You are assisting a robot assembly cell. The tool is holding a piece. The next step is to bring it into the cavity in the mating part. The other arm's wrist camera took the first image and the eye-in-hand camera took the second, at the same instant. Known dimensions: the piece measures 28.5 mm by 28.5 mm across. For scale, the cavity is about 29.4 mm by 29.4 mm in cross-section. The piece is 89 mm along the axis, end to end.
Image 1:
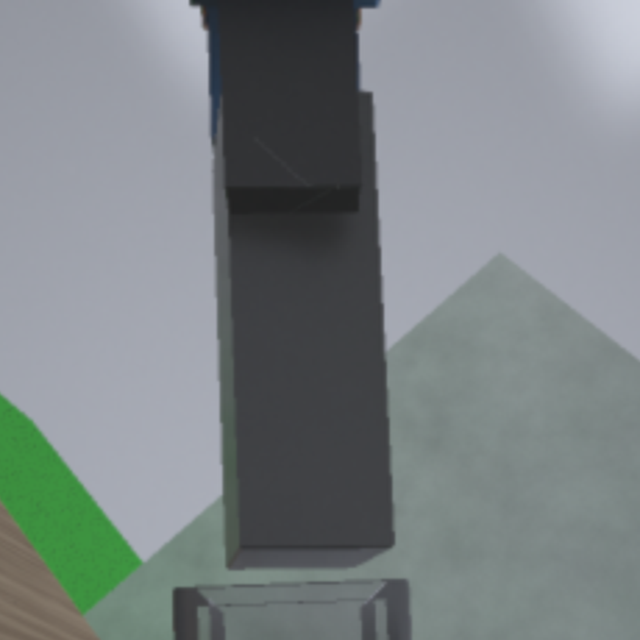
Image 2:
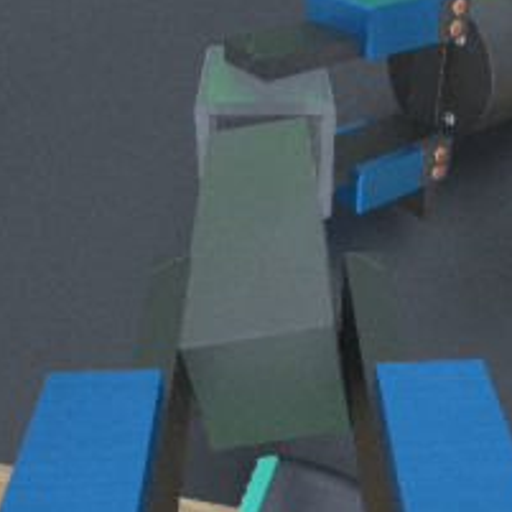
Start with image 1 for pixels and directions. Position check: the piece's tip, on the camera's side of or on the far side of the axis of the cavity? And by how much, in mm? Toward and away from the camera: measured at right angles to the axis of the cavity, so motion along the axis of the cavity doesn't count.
0 mm

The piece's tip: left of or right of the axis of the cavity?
right

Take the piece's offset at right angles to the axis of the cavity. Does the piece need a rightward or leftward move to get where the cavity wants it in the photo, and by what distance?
Leftward, 3 mm

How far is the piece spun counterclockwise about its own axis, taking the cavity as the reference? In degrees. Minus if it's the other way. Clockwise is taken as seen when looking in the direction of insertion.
10

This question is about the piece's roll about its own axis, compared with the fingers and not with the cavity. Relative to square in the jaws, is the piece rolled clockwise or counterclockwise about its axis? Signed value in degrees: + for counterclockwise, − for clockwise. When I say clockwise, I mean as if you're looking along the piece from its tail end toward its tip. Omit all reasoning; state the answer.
10

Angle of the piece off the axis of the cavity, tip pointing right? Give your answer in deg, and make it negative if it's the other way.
0

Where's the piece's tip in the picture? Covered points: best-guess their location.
(304, 560)

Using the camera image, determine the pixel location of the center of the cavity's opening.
(292, 594)

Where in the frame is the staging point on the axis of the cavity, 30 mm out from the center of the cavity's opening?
(286, 445)

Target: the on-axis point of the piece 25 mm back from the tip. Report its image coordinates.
(299, 435)

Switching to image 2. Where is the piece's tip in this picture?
(266, 166)

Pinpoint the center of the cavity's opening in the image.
(266, 164)

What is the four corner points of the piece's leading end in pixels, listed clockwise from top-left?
(210, 133), (304, 117), (318, 198), (230, 212)

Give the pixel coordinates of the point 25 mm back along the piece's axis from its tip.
(266, 211)

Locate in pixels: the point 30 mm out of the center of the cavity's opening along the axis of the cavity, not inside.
(266, 216)

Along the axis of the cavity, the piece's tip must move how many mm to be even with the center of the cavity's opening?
7 mm

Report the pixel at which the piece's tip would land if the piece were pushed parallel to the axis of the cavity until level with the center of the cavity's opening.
(265, 156)

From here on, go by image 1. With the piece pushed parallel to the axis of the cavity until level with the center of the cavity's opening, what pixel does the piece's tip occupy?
(305, 594)
